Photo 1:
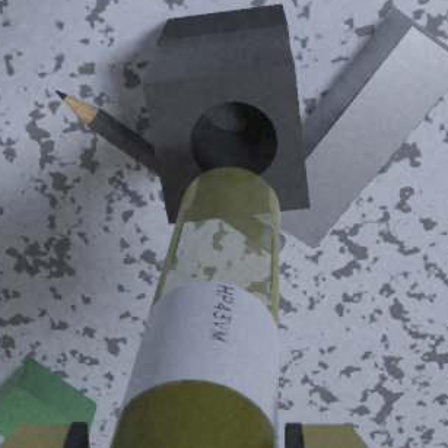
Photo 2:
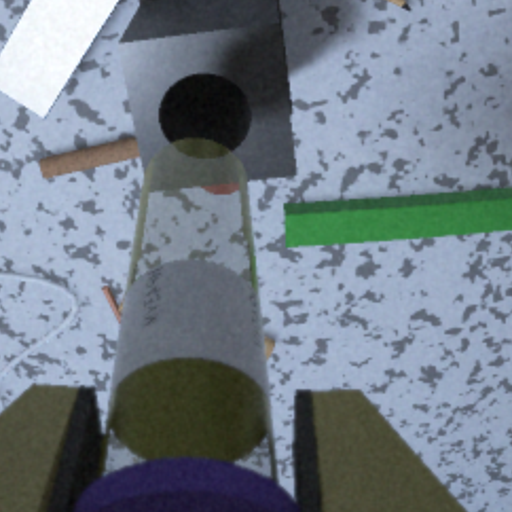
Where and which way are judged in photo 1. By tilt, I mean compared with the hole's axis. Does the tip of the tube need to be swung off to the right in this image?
No.

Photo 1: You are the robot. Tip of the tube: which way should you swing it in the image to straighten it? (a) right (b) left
b

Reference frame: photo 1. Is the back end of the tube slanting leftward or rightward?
It slants leftward.

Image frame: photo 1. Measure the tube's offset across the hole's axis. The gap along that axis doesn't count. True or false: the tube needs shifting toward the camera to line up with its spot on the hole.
True

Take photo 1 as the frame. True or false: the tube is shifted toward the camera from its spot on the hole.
False
